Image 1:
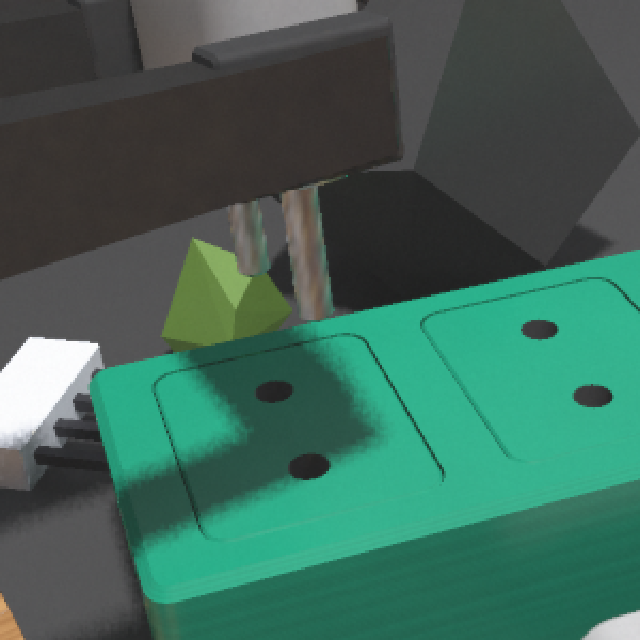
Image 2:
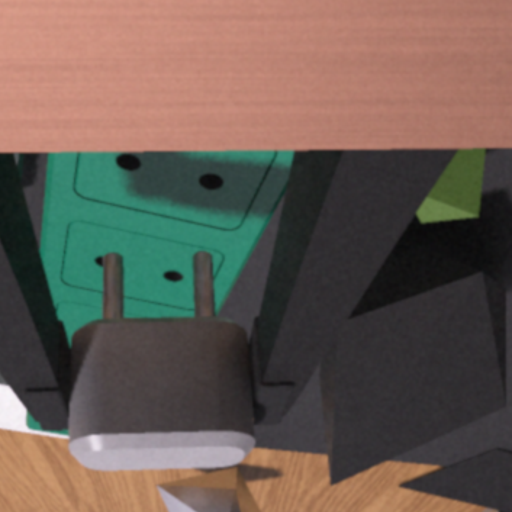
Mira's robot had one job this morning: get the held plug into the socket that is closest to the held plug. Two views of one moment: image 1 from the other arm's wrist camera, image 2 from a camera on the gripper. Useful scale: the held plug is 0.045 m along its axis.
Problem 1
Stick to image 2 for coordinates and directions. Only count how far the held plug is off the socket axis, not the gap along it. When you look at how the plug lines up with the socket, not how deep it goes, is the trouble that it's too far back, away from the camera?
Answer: Yes
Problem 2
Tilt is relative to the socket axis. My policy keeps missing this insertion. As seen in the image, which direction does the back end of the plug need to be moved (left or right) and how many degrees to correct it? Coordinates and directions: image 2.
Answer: Left, 7.8 degrees
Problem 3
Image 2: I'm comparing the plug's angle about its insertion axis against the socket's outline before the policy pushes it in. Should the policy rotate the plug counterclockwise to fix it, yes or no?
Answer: No.
